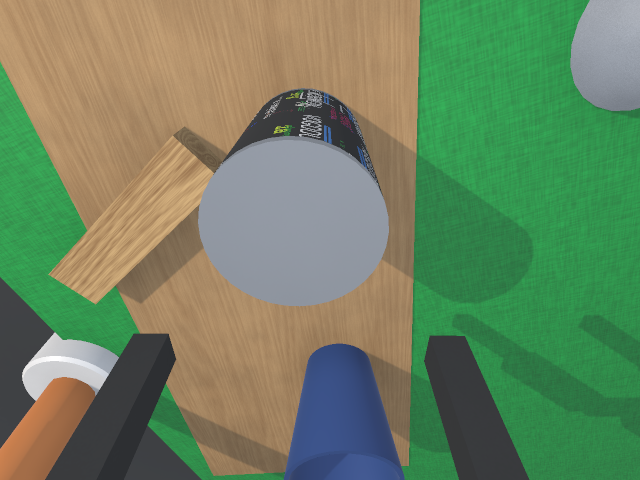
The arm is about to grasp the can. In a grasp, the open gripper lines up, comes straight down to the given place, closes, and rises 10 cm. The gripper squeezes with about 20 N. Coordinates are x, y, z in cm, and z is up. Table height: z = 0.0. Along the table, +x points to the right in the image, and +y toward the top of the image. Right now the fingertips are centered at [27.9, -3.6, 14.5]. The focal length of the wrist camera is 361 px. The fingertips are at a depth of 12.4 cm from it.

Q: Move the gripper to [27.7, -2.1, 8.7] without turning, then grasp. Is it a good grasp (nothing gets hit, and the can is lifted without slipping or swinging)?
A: Yes.

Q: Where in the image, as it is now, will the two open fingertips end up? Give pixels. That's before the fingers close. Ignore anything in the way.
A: [206, 223] and [395, 224]

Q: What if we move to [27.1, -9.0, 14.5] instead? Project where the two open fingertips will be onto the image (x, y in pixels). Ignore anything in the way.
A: [180, 433] and [385, 435]

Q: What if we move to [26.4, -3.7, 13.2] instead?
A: [147, 317] and [377, 319]

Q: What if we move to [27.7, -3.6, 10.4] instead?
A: [202, 273] and [399, 274]

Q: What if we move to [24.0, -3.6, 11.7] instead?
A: [103, 290] and [313, 291]
